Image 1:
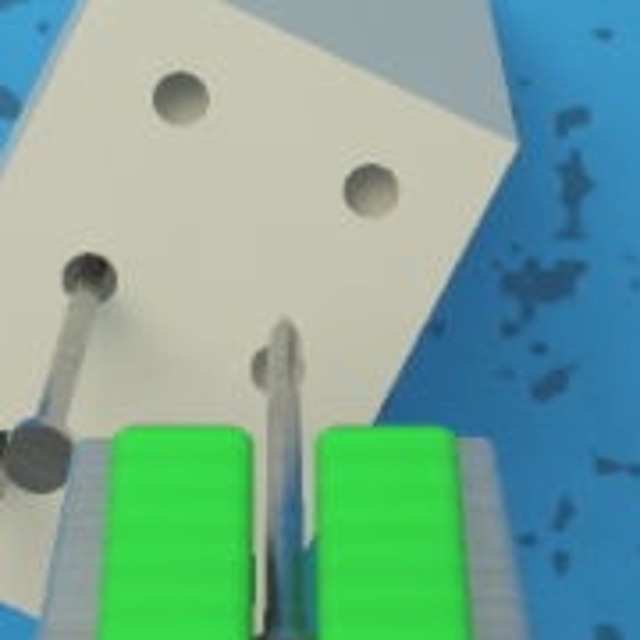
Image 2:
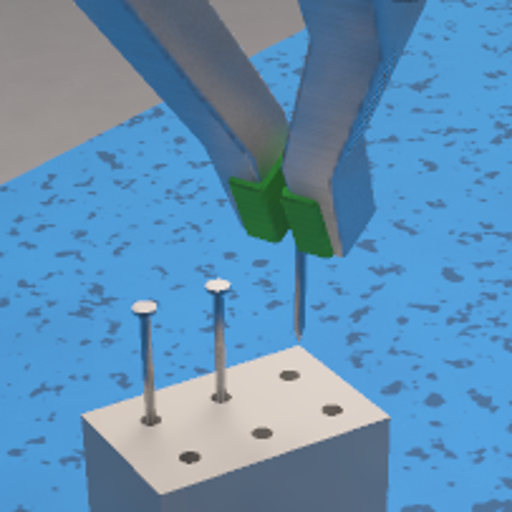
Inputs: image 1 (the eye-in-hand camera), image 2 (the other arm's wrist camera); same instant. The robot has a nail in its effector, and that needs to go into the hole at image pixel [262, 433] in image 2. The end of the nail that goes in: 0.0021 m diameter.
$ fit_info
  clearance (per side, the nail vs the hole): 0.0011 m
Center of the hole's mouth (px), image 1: (278, 370)
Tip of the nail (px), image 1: (284, 316)
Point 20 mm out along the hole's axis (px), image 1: (267, 522)
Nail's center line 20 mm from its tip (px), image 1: (284, 482)
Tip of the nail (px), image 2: (298, 341)
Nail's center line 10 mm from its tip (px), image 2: (300, 295)
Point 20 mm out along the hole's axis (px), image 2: (260, 341)
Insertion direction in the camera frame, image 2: [0.06, 0.80, 0.59]
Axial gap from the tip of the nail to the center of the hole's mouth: 14.7 mm
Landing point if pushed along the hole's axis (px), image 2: (298, 407)
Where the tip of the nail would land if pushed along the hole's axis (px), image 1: (290, 223)

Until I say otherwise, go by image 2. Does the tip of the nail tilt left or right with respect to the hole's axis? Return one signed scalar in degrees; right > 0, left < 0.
-1

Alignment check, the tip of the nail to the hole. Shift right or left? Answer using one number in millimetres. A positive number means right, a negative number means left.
-7.1

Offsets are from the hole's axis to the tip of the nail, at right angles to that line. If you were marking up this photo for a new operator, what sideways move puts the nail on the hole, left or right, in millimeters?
Left, 7.1 mm

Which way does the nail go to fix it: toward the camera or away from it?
Toward the camera, 9.3 mm.

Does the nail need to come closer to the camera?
Yes.

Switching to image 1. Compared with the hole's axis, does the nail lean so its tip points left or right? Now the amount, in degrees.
2° left

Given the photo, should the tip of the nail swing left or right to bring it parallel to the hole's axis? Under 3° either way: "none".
none
